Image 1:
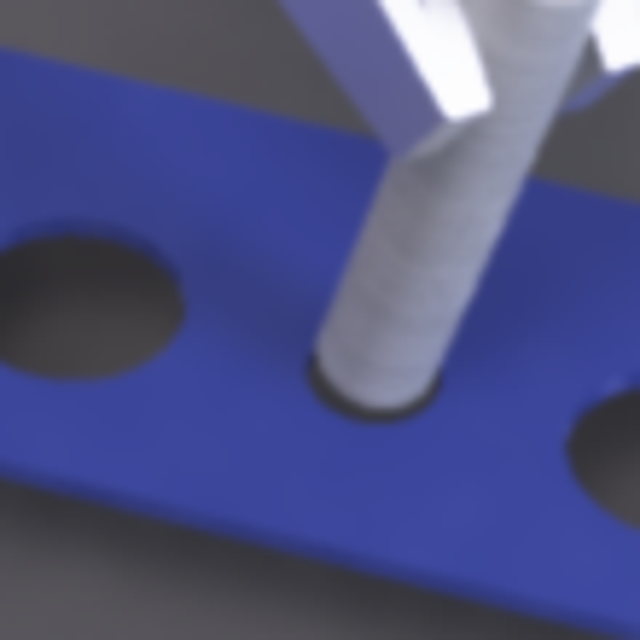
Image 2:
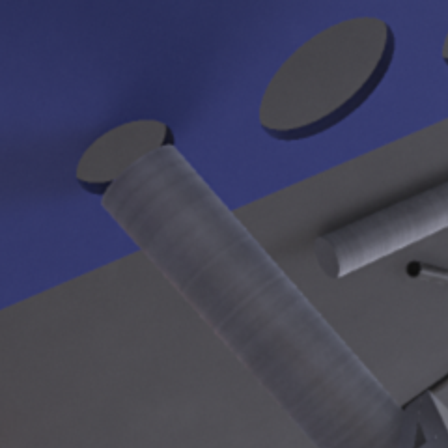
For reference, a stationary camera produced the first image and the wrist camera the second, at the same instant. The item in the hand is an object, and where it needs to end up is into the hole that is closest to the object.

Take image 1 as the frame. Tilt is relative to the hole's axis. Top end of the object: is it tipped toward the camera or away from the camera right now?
toward
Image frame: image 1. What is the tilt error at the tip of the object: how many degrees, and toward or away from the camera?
14° away from the camera
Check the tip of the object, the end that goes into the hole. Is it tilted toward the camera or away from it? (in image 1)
Away from it
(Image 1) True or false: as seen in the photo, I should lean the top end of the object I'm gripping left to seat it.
True
